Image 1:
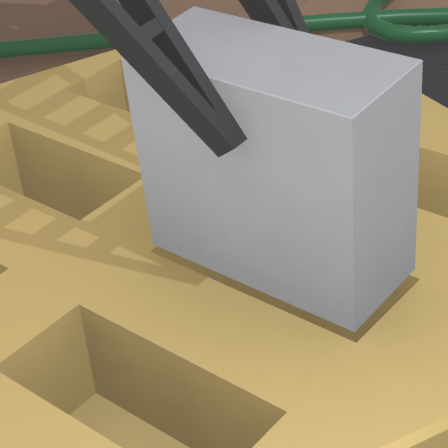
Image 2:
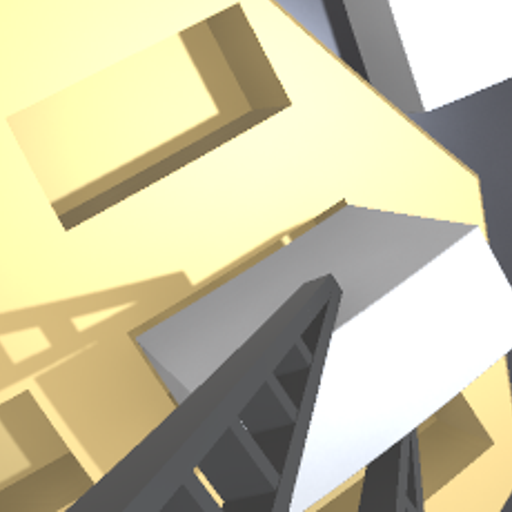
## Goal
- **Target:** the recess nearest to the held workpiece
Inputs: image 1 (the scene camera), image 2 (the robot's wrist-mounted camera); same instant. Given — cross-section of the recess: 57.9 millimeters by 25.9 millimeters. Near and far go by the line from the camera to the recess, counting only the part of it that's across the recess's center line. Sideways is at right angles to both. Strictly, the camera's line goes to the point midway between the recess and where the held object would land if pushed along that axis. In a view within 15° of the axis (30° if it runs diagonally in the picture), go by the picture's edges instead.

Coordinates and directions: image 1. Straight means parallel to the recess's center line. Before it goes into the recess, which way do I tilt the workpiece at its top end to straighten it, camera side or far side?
Far side
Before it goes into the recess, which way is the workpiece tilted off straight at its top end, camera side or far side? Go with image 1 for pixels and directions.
Camera side
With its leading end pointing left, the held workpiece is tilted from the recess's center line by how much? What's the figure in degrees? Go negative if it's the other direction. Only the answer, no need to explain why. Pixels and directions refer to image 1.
-1.4
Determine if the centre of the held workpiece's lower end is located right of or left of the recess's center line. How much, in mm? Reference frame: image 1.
0.2 mm left
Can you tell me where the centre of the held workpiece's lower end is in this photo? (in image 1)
[278, 256]
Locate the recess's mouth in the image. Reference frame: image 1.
[279, 264]
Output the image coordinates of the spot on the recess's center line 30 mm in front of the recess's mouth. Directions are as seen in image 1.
[274, 152]
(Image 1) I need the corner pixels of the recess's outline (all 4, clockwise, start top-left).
[149, 251], [216, 201], [420, 279], [356, 342]
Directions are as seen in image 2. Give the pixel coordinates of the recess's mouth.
[269, 313]
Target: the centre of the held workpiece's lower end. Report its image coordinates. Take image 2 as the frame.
[273, 315]
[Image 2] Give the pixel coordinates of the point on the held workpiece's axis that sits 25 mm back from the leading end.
[321, 340]
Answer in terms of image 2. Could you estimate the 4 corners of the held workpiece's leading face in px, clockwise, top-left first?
[134, 337], [348, 204], [397, 290], [195, 428]
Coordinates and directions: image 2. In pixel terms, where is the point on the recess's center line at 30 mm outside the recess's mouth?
[324, 337]
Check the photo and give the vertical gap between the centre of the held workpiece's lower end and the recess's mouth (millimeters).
2.3
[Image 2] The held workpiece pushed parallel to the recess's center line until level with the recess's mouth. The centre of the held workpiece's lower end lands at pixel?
[269, 314]
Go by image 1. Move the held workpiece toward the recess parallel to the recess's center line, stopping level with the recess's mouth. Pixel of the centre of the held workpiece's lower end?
[278, 264]
